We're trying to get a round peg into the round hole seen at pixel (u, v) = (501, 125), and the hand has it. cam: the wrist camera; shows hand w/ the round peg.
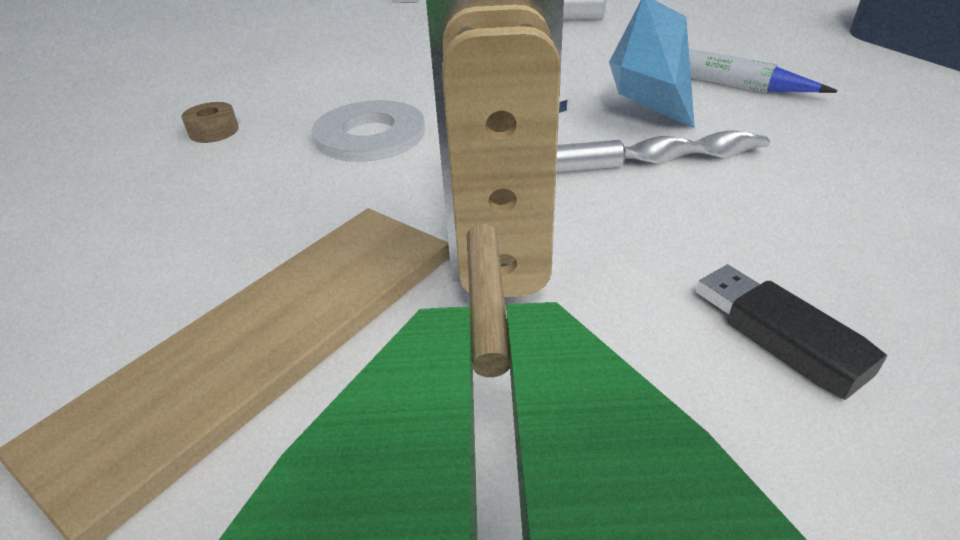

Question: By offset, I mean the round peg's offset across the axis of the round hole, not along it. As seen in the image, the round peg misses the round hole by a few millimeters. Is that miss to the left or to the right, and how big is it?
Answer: To the left, 6 mm

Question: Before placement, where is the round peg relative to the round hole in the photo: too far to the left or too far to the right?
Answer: It's too far to the left.

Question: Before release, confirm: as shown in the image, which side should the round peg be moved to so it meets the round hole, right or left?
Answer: Right

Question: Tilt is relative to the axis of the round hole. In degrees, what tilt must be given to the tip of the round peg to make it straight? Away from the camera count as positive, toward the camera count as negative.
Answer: +3°

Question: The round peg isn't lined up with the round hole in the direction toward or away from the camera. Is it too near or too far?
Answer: Too far
